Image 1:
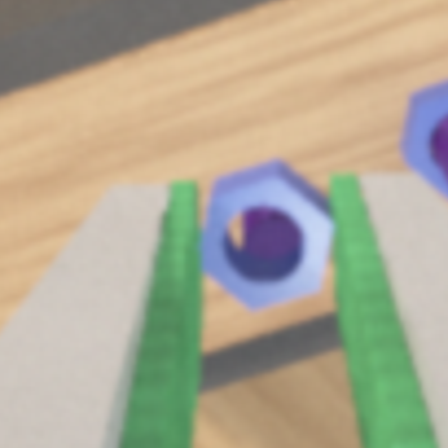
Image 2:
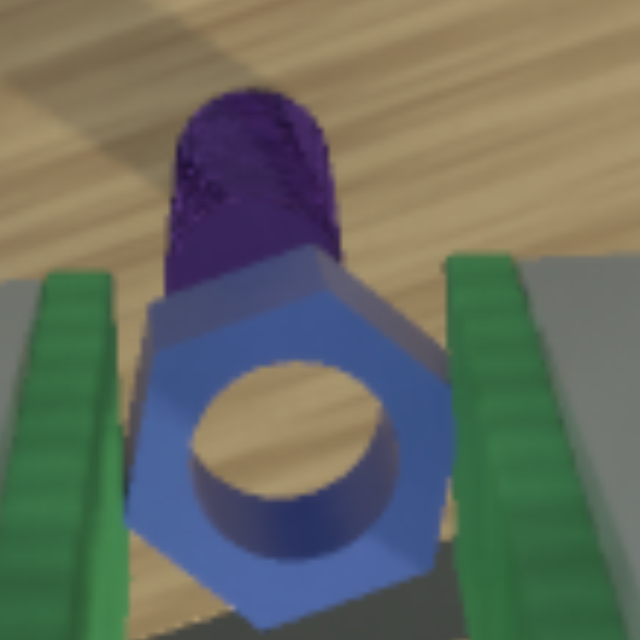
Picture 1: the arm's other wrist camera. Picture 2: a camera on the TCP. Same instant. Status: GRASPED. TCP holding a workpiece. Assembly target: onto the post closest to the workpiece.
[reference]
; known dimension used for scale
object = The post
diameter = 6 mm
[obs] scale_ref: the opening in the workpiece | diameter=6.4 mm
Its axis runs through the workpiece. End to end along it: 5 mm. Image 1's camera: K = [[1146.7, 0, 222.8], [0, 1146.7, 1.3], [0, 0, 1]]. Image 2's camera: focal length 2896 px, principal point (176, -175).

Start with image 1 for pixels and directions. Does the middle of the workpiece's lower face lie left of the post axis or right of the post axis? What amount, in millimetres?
Left, 1 mm
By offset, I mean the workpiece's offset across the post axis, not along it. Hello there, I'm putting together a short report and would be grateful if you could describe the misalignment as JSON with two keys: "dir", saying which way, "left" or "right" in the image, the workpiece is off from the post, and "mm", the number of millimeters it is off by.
{"dir": "left", "mm": 1}
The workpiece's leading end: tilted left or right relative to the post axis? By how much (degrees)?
Right, 3.6°
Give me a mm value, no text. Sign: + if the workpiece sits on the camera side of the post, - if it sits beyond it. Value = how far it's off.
3
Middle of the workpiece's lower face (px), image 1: (267, 220)
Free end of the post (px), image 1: (276, 250)
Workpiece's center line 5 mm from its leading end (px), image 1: (264, 244)
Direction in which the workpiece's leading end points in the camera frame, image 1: [0.08, -0.17, 0.98]
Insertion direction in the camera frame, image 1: [0.02, -0.17, 0.98]
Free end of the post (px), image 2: (254, 283)
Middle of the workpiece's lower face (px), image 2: (281, 403)
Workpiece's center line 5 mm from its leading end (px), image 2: (294, 460)
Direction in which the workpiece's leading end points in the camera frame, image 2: [-0.04, -0.15, 0.99]
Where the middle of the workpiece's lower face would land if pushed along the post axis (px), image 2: (280, 380)
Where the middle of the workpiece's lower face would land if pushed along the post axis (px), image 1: (266, 211)
